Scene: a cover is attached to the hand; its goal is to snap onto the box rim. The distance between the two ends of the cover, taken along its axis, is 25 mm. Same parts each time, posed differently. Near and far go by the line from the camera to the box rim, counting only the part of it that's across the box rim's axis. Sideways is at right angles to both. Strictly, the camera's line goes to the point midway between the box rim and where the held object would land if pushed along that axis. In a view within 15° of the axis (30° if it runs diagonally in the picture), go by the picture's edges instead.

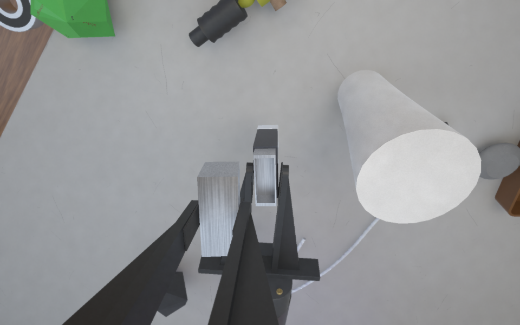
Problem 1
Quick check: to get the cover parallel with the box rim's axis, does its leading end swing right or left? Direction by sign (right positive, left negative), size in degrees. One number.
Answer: 4
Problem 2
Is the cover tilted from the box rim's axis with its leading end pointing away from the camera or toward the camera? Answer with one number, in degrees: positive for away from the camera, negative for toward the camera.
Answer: 7
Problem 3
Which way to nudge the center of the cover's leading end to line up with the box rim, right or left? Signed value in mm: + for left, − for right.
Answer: -20.7
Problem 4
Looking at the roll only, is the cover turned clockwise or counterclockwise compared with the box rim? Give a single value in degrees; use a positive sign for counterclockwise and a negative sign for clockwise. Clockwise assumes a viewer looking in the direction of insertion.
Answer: -2
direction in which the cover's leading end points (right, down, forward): [-0.05, -0.26, 0.96]

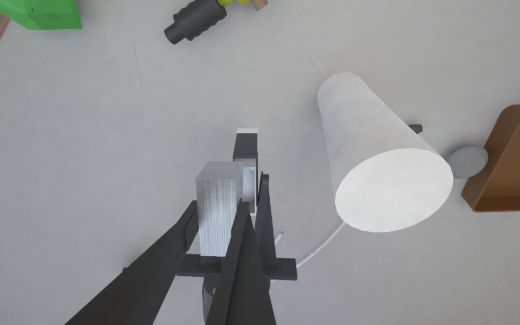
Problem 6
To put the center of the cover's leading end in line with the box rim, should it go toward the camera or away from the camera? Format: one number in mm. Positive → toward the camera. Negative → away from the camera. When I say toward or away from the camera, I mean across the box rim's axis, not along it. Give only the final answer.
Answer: -9.3
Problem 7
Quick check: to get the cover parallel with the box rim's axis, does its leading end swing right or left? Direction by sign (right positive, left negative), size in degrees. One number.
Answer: -5
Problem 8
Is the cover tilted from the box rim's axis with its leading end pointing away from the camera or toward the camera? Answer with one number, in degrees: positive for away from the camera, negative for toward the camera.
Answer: 6
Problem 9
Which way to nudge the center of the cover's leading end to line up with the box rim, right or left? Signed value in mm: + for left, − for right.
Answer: -9.9
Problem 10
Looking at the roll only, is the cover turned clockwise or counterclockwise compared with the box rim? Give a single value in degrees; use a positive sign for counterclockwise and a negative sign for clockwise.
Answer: 0
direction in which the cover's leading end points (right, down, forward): [0.05, -0.30, 0.95]

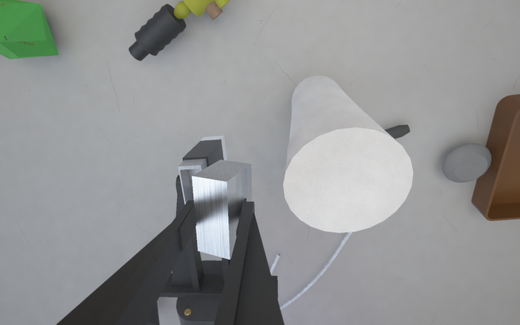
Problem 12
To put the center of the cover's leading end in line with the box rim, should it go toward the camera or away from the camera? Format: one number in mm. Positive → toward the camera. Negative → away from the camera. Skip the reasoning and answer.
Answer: -16.7
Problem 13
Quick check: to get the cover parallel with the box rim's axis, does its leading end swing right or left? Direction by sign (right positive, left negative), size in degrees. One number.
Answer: -17
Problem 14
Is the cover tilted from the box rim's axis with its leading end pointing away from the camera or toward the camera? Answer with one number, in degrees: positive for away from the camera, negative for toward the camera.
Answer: -10
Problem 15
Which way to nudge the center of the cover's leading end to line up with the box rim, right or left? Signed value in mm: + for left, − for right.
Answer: 21.3
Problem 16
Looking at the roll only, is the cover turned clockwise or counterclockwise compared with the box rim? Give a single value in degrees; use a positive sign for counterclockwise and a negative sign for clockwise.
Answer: -5
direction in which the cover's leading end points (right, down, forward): [0.38, -0.29, 0.88]

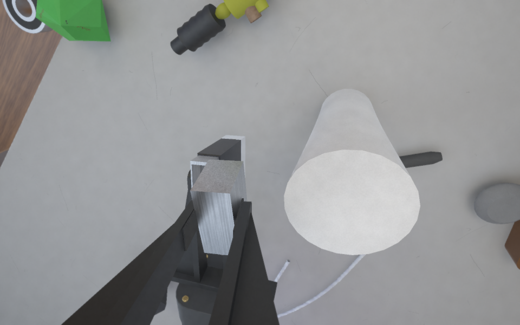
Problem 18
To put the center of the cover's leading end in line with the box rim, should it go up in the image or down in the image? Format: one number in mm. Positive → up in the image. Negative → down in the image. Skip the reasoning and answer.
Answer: -8.0
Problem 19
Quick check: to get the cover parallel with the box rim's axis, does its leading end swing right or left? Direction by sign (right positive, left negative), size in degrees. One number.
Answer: 2
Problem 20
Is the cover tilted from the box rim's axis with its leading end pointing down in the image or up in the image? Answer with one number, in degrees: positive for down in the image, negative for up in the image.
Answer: -16
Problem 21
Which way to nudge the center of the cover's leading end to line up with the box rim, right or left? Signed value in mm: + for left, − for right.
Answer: 23.9
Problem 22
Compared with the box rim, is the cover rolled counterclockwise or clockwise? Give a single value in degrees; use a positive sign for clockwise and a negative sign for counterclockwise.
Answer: -1
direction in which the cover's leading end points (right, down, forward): [0.17, -0.54, 0.83]

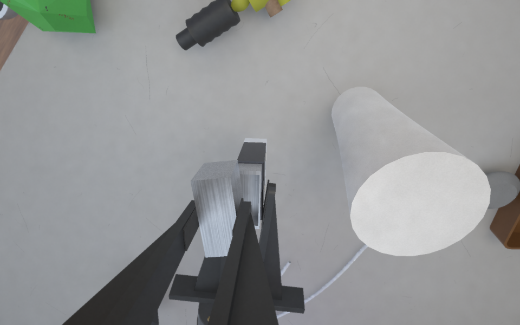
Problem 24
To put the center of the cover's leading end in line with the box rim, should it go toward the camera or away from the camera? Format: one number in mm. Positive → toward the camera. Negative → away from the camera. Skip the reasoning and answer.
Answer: -1.4
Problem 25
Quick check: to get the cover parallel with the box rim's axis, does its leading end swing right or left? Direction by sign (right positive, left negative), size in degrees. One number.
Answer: -1
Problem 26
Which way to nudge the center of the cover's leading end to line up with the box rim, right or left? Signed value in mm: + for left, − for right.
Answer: -11.6
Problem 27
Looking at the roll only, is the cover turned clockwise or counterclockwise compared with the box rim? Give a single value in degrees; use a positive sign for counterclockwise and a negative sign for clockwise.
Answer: 8
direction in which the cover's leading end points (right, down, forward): [0.05, -0.30, 0.95]
